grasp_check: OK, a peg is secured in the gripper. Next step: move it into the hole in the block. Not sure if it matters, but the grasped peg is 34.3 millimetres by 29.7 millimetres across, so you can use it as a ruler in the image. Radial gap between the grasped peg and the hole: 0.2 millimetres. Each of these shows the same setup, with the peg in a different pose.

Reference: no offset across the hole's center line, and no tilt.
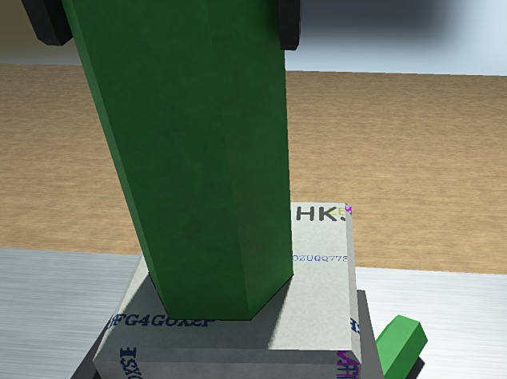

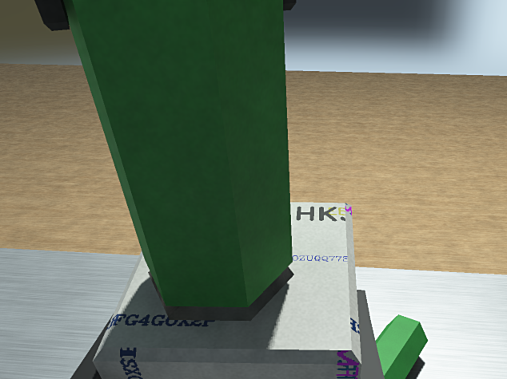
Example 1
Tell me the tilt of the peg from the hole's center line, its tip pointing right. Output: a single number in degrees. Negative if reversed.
0
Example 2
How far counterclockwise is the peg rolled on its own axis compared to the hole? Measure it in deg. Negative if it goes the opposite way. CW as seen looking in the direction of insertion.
0
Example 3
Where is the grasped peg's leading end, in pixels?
(218, 260)
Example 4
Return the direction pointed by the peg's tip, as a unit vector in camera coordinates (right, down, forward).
[-0.02, 0.72, 0.69]

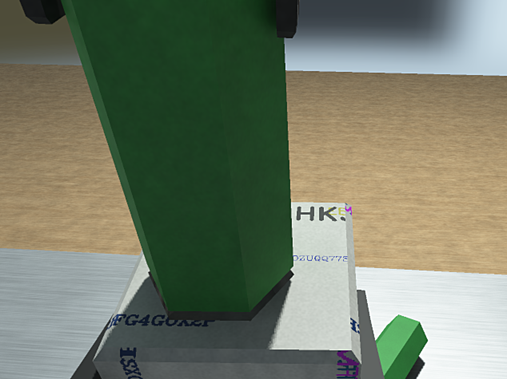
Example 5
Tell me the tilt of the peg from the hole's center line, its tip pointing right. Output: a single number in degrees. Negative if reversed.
0
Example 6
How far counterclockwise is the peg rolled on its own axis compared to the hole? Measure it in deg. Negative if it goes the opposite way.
0
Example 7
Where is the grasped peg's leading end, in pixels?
(220, 265)
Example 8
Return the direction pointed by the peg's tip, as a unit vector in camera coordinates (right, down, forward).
[-0.02, 0.72, 0.70]

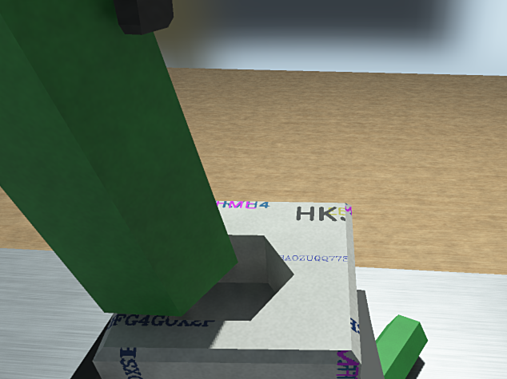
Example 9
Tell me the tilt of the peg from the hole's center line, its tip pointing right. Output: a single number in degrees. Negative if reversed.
9
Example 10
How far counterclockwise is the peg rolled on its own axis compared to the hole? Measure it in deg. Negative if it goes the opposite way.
-7
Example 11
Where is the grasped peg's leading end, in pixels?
(165, 259)
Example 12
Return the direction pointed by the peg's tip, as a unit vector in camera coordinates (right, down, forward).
[0.09, 0.60, 0.79]

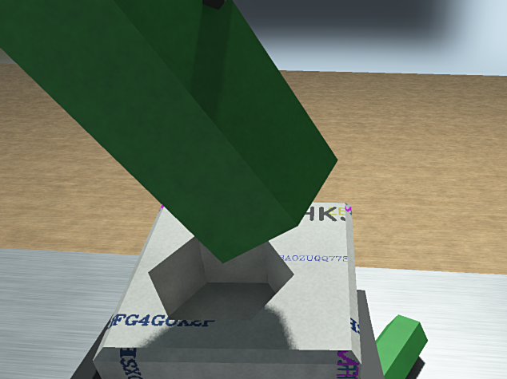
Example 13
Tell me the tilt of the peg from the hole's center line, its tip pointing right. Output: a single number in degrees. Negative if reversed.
32
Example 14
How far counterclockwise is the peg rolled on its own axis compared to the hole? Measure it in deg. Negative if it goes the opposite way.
0
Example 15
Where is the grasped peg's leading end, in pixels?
(266, 199)
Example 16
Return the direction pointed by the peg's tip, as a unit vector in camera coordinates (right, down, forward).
[0.52, 0.60, 0.60]

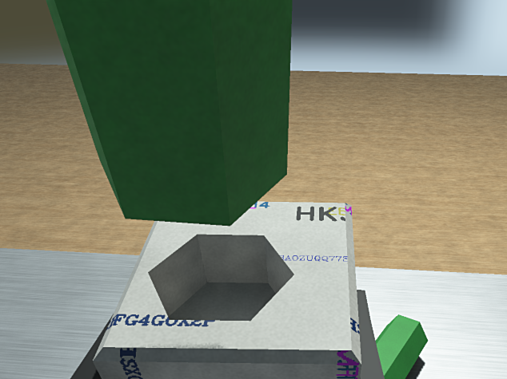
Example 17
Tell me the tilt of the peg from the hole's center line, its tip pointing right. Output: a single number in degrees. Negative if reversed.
-2
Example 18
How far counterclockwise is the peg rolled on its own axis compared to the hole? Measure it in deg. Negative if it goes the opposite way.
0
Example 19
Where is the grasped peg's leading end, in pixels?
(194, 167)
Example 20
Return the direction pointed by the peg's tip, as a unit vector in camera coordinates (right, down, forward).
[-0.09, 0.63, 0.77]

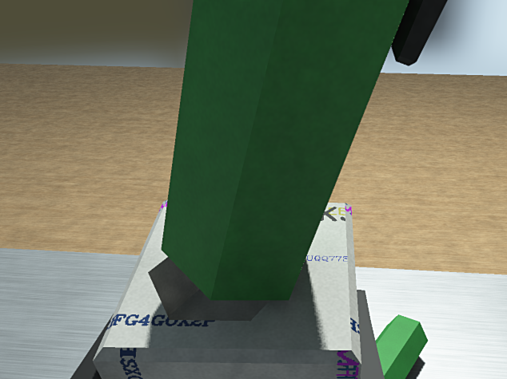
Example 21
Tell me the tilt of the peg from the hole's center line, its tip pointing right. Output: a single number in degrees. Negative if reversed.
-17
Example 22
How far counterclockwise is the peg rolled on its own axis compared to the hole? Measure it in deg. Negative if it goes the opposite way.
18
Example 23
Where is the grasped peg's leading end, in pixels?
(238, 253)
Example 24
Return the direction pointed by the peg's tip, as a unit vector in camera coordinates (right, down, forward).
[-0.32, 0.69, 0.65]

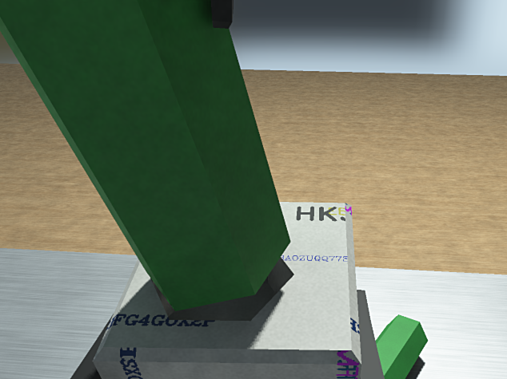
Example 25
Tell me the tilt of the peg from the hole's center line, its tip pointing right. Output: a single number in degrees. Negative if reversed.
11
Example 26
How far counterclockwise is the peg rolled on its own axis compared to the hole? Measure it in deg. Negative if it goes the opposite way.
7
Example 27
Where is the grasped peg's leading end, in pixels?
(218, 257)
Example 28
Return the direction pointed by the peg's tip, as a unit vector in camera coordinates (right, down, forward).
[0.17, 0.69, 0.70]
